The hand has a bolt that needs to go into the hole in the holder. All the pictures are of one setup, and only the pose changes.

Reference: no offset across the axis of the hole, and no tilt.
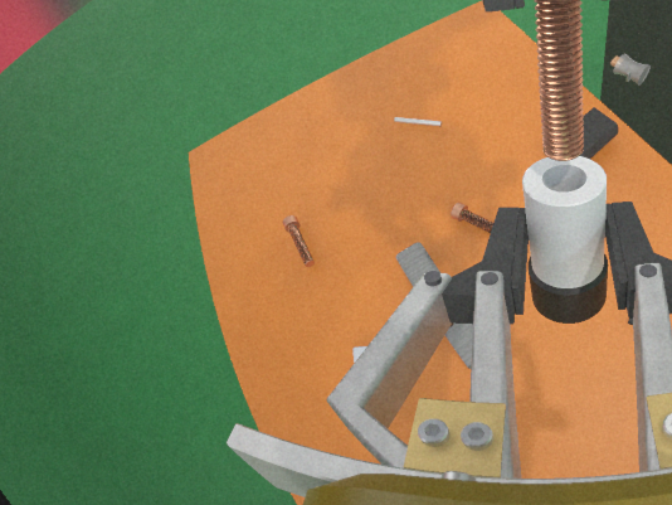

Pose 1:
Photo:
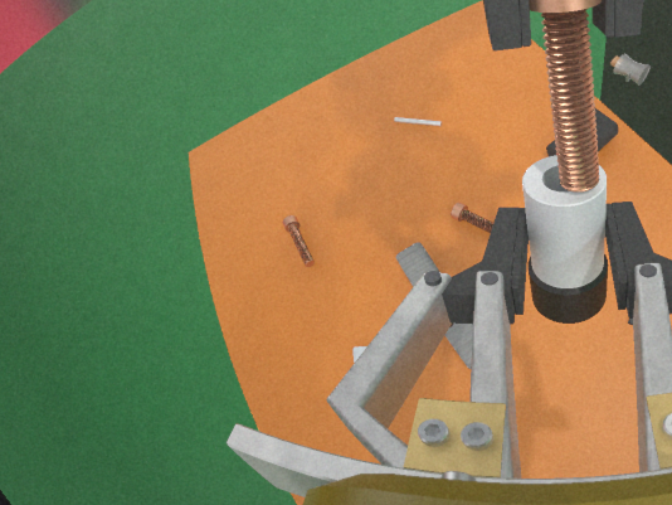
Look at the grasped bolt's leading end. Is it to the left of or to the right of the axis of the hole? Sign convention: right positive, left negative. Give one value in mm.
4.6
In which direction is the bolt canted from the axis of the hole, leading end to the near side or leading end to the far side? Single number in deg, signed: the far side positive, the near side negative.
-2
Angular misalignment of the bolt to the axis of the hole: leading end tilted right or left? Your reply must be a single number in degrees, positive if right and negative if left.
3
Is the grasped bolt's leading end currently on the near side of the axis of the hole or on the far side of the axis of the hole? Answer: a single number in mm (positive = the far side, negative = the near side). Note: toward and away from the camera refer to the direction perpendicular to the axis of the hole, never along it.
-3.6

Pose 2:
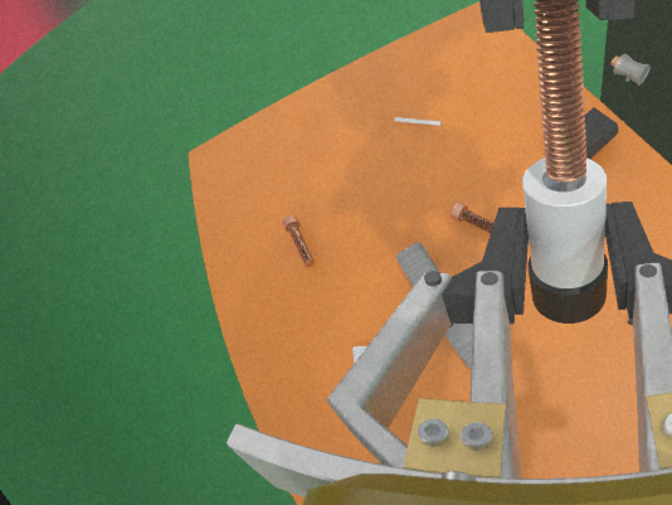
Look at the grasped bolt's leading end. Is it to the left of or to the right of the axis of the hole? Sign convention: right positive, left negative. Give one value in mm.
0.7
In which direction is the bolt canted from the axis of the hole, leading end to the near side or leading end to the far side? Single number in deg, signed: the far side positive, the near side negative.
-5
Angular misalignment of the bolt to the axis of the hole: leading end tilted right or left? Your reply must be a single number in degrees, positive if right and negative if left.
1
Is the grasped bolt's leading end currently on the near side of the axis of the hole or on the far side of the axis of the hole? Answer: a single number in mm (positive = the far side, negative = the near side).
-4.3

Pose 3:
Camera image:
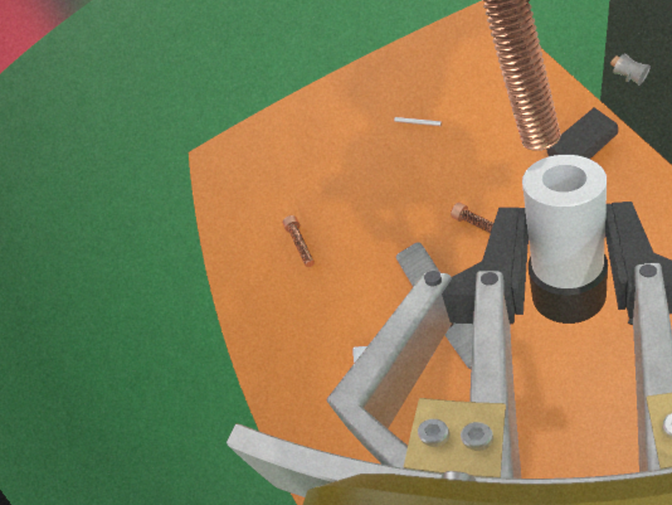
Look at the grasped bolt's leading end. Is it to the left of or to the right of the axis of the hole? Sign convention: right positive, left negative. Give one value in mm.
-6.1
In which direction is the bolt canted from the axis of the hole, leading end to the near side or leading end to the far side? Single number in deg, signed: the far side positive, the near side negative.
2
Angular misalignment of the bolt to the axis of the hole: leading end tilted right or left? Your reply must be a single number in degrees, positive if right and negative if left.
9
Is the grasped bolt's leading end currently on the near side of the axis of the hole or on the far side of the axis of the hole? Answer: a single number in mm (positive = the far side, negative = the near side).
2.6

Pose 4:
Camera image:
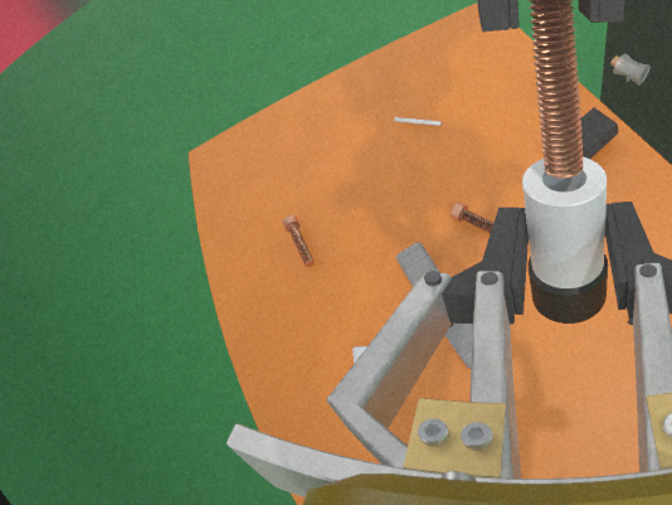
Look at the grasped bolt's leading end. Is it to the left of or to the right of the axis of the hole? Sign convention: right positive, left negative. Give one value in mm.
0.0
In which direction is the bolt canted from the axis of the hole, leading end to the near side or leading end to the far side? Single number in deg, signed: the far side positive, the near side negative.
-7
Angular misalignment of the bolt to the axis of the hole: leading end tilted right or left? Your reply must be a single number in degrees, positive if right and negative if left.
2
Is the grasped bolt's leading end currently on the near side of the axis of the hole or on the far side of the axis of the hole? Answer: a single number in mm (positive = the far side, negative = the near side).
-0.4

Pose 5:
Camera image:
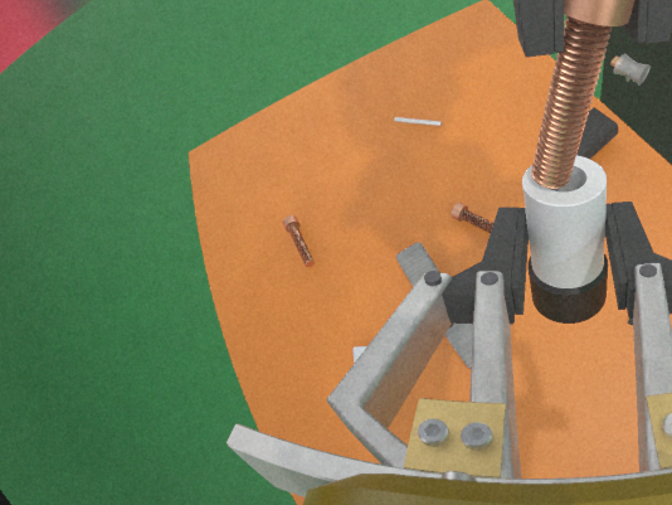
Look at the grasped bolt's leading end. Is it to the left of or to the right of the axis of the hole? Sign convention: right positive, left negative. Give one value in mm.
-4.3
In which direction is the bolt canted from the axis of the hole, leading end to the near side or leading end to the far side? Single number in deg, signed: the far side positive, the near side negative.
4
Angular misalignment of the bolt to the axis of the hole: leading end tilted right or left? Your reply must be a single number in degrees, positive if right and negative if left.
-13
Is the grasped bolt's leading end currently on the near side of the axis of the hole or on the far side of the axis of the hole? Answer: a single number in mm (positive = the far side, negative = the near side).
-0.9

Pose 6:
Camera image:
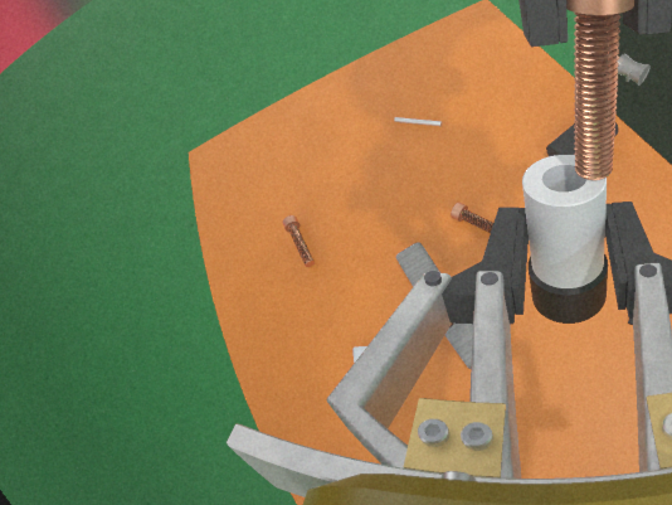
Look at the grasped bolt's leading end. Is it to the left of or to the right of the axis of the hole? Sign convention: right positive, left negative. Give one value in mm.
9.0
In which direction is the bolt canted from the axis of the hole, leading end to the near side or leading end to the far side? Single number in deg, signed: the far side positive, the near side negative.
2
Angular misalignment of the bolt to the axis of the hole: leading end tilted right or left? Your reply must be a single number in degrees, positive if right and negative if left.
-1
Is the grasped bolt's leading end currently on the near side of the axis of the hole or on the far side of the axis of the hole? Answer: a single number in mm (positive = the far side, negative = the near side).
3.6
